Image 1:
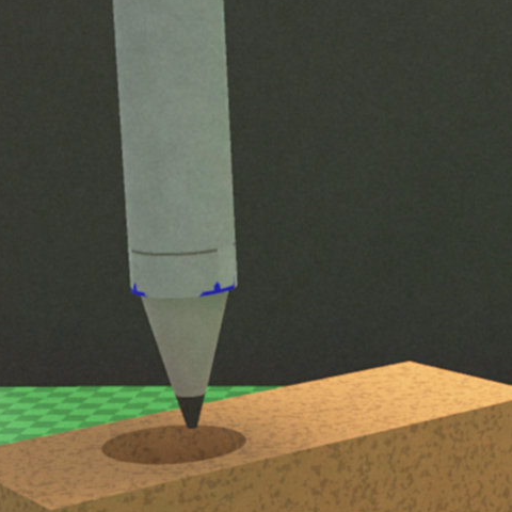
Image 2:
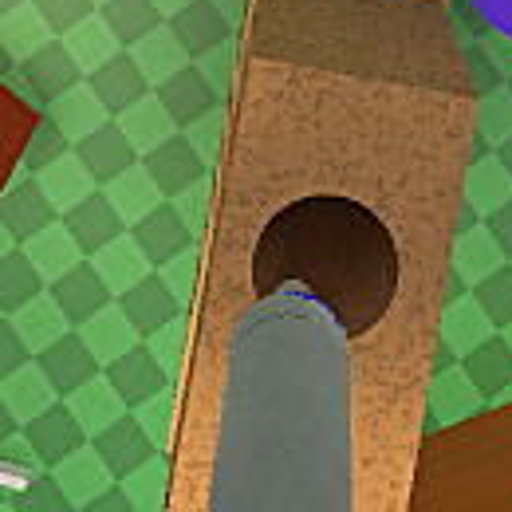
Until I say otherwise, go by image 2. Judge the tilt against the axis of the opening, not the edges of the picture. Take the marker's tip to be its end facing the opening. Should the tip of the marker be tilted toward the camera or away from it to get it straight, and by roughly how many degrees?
Toward the camera, 2°

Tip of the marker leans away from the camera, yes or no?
Yes

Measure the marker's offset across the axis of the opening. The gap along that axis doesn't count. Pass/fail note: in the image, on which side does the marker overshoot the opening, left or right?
Left

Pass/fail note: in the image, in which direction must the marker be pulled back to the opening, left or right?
Right
